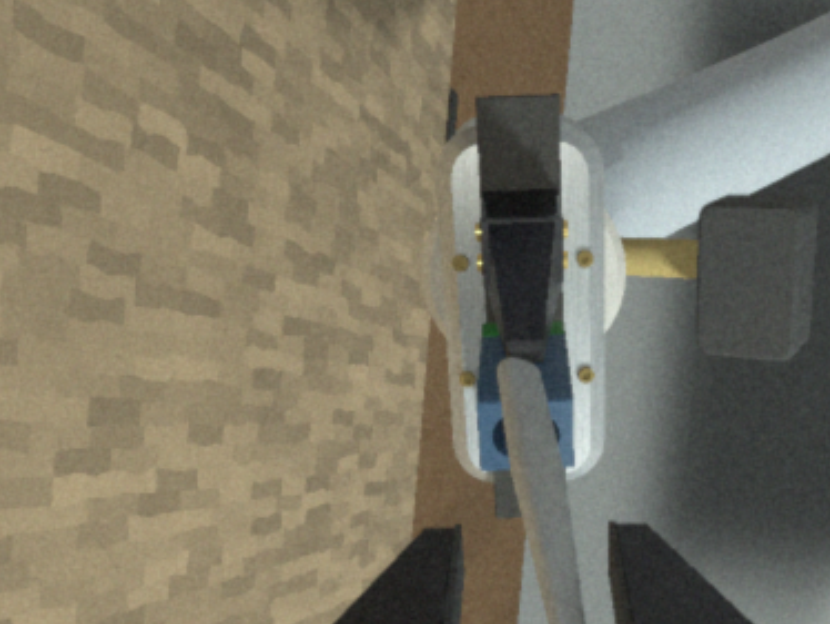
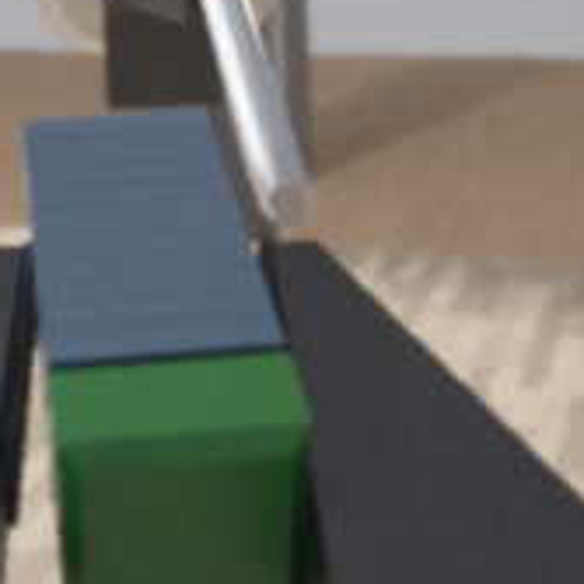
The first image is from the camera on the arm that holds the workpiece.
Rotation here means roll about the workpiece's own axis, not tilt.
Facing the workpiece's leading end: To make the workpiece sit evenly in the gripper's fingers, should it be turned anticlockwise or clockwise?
Clockwise

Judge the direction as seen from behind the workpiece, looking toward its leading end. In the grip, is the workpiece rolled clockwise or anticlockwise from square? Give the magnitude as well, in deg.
19° clockwise

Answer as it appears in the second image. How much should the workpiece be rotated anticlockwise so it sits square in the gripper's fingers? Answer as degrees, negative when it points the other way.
-19

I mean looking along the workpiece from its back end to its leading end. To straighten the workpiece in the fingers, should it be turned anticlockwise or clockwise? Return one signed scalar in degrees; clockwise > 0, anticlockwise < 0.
-19
